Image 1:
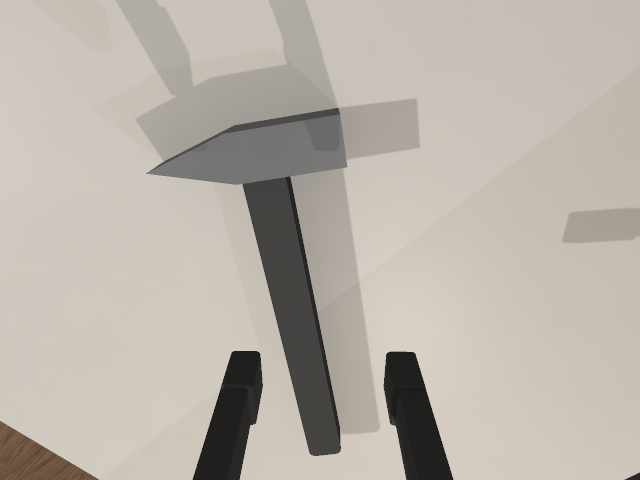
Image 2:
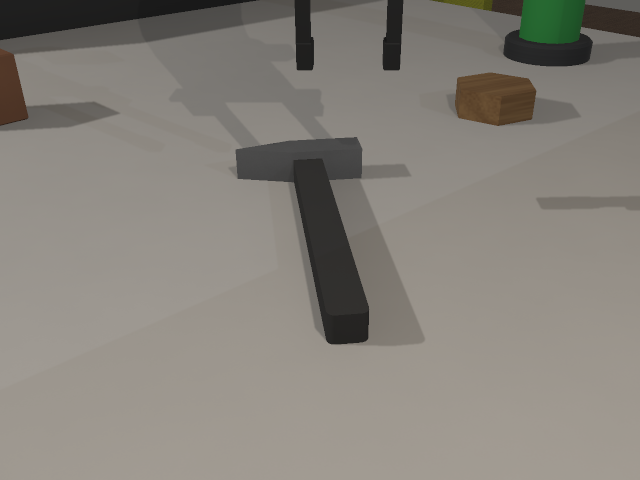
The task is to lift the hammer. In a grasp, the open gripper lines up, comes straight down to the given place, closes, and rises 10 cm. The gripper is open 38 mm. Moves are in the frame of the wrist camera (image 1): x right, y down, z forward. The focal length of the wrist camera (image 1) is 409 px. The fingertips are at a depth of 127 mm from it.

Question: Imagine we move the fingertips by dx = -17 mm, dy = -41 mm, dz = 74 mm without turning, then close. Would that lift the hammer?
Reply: Yes

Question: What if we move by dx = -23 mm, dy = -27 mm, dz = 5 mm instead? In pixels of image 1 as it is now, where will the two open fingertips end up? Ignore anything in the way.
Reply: (192, 282) and (310, 282)

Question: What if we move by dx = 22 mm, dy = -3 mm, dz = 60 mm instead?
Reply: (327, 321) and (411, 321)
